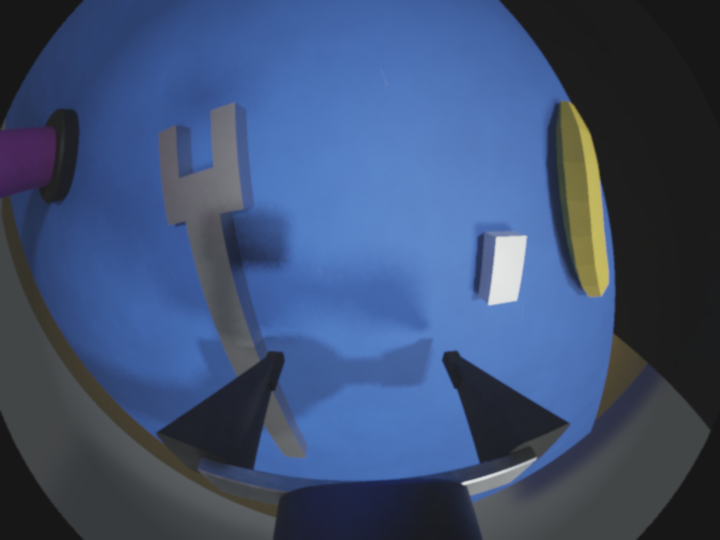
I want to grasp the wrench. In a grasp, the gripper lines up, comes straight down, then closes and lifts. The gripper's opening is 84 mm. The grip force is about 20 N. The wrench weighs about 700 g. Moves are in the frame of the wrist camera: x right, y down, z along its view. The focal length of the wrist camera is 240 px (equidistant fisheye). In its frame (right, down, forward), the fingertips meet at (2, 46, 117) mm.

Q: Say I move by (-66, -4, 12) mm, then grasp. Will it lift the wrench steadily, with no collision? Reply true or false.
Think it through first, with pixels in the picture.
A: Open fingertips: (197, 334) and (321, 345)
Their height above the table: 7 mm
Way in: clear.
The fingers overlap it by 6 mm from their tips.
Width at the pads: 22 mm
Once gripped, the pads press on it about 5° from head-on.
Weight: about 700 g
Center of mass: (239, 333), 4 mm horizontally from the middle of where it's gripped
The pads can hold that.
Answer: true
